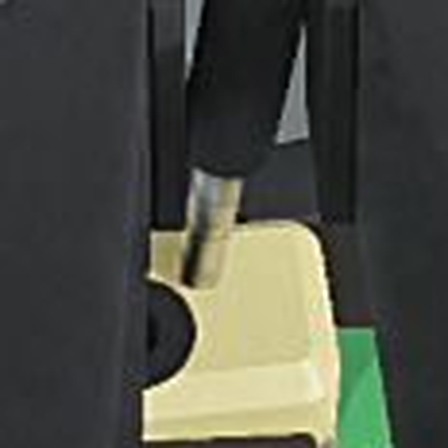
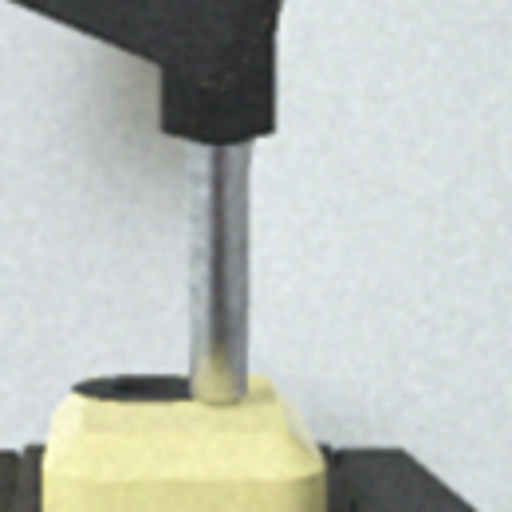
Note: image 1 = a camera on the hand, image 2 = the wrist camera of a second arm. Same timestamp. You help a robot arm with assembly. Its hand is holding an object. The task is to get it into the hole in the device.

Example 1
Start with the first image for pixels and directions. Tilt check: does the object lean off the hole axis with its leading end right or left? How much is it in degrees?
Left, 7.5°

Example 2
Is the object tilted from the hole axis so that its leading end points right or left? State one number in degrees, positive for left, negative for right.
7.5

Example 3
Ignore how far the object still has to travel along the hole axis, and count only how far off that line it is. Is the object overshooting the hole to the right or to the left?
right

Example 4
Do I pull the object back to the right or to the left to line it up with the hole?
left

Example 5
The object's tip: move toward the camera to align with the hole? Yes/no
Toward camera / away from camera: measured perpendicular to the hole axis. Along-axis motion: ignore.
Yes

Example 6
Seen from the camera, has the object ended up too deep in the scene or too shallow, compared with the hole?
Too deep
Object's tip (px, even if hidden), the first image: x=197, y=273
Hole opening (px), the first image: x=131, y=333
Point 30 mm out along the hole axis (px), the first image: x=117, y=96
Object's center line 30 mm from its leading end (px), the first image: x=248, y=36
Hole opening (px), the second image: x=146, y=388
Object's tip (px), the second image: x=218, y=400
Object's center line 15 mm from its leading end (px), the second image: x=218, y=177
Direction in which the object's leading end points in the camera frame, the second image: [0.00, 0.95, 0.30]
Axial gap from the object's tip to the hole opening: 0.3 mm
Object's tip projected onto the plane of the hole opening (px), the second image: x=218, y=405
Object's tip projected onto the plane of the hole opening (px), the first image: x=197, y=276

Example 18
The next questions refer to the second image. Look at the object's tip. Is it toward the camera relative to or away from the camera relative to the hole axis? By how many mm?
Toward, 5.6 mm
